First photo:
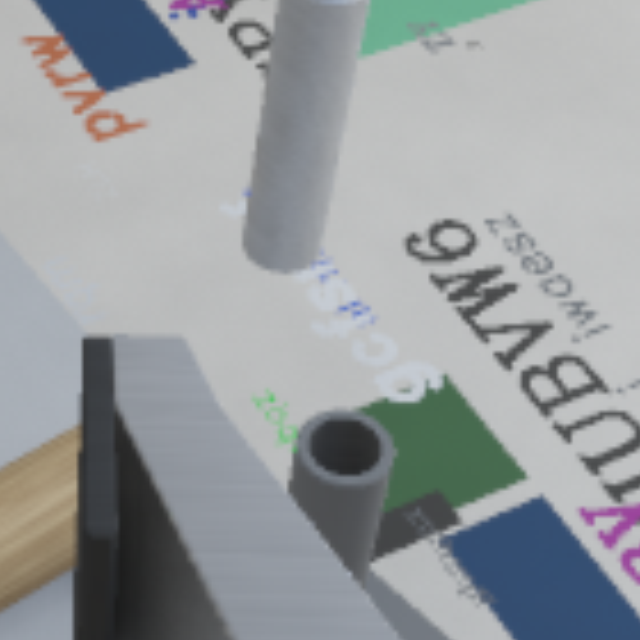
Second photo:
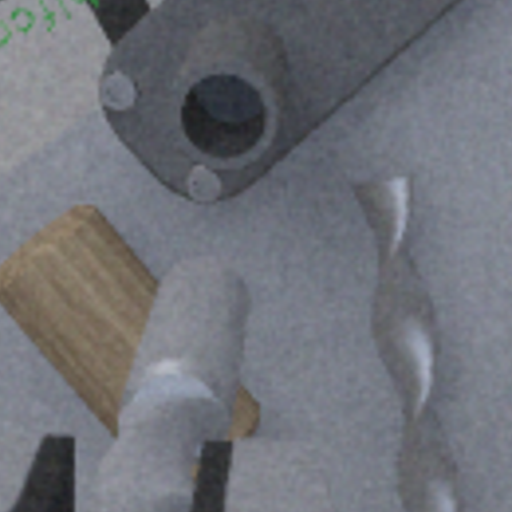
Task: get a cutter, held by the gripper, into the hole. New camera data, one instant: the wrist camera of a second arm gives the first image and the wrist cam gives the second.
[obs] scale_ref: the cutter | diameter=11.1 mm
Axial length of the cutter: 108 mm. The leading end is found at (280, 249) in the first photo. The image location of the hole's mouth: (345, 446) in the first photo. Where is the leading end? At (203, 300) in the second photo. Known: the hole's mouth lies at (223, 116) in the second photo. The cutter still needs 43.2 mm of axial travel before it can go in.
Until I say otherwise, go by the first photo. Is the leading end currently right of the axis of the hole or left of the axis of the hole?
left

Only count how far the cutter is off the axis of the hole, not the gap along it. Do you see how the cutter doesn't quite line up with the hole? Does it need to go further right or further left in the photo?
It needs to go further right.
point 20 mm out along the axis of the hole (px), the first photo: (361, 363)
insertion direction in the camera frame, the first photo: [-0.04, 0.63, 0.77]
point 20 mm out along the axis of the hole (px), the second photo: (215, 144)
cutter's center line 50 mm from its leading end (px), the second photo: (174, 421)
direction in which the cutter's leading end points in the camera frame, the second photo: [-0.03, -0.34, 0.94]
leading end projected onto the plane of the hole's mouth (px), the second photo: (222, 219)
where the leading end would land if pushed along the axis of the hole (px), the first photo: (254, 442)
